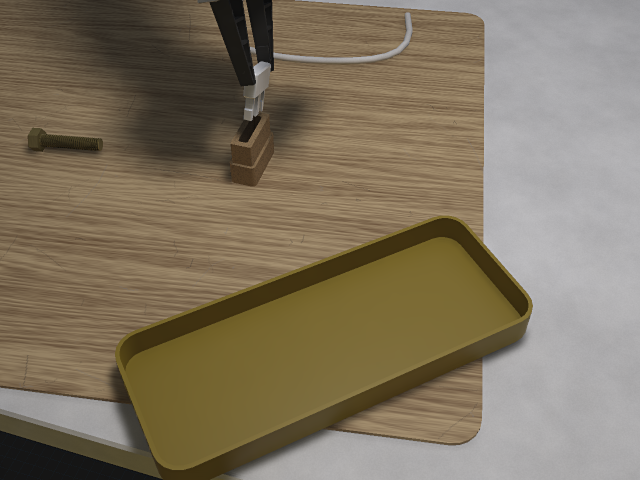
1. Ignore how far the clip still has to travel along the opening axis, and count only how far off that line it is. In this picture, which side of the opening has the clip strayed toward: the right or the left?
It has strayed toward the right.
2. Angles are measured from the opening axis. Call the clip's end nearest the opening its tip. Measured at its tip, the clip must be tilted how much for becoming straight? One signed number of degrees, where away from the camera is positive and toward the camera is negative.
+18°
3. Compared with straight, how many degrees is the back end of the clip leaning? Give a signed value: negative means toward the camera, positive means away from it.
+18°
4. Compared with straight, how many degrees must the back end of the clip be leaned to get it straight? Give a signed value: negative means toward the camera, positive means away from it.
-18°
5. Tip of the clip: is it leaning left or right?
Left.
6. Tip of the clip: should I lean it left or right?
Right.
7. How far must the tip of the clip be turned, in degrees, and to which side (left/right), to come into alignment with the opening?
11 degrees, right
